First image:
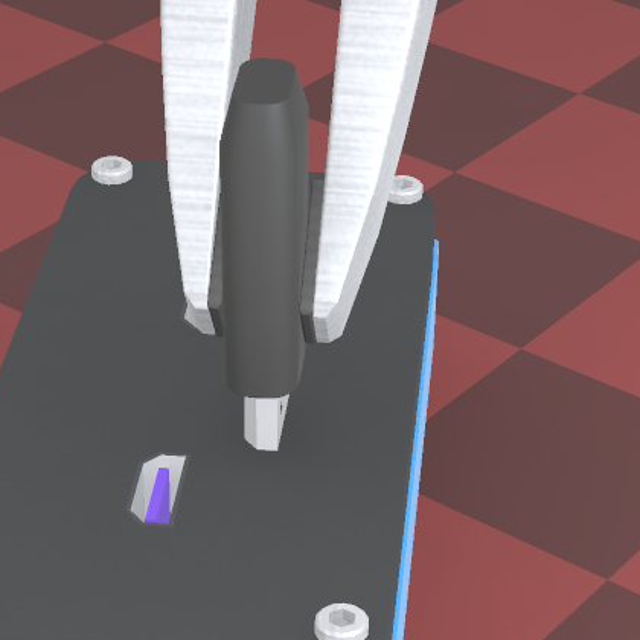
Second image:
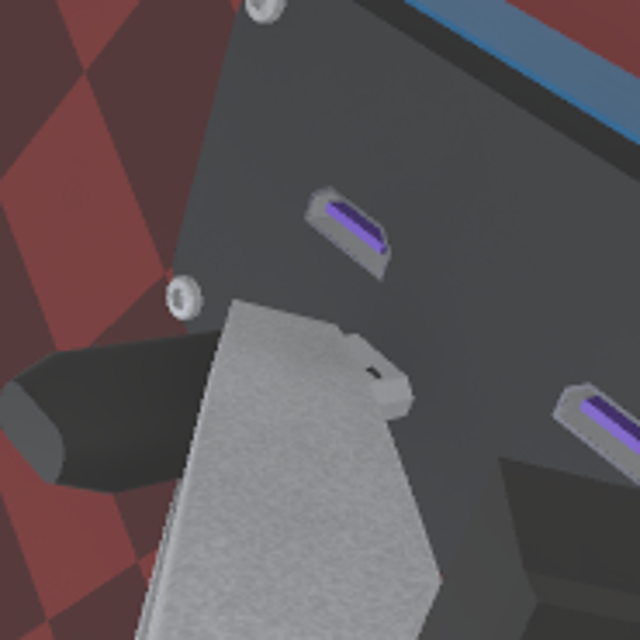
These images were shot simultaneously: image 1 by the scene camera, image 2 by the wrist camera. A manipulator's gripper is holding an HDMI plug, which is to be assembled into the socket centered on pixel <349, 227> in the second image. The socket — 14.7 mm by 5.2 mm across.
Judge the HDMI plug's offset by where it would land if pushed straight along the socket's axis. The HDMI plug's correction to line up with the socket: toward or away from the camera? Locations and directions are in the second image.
Away
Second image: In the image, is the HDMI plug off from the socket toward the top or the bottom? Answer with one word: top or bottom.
bottom
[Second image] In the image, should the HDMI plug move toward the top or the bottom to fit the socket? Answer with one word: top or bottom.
top
